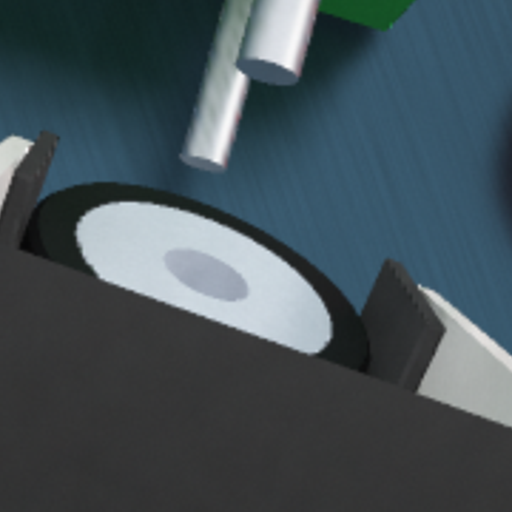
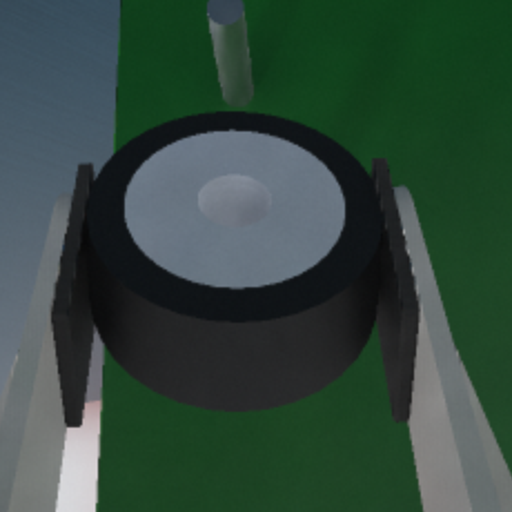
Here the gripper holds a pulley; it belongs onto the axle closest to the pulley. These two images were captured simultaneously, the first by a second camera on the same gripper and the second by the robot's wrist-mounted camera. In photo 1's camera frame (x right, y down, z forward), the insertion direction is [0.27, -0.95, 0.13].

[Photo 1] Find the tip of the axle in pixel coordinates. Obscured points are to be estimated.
(266, 72)

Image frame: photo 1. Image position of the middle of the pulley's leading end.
(206, 274)

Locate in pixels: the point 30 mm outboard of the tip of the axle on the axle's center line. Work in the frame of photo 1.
(199, 316)

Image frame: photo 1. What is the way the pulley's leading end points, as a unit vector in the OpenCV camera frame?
[0.37, -0.82, -0.44]

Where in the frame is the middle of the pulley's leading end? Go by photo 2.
(233, 282)

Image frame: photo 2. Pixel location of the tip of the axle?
(236, 292)

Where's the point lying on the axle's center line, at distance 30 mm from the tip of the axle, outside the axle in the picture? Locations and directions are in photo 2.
(223, 240)

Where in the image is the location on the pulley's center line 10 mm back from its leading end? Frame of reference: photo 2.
(234, 222)

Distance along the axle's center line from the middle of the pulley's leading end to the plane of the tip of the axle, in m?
0.0257 m

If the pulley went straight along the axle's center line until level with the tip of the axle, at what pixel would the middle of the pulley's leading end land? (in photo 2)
(244, 322)

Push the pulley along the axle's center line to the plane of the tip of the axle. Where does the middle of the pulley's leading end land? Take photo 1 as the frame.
(266, 58)

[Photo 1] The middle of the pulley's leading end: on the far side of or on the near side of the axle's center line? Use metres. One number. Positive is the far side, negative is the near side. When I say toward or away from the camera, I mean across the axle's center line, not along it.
-0.0045

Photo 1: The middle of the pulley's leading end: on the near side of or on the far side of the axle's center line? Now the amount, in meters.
Near side, 0.0045 m

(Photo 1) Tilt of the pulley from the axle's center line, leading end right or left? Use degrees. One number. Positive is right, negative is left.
9

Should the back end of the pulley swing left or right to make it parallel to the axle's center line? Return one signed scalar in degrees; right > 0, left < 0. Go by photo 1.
9

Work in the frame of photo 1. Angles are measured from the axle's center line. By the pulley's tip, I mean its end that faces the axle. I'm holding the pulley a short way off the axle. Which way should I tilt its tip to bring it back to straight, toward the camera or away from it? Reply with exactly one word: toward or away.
away

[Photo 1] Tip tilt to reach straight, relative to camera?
33° away from the camera.
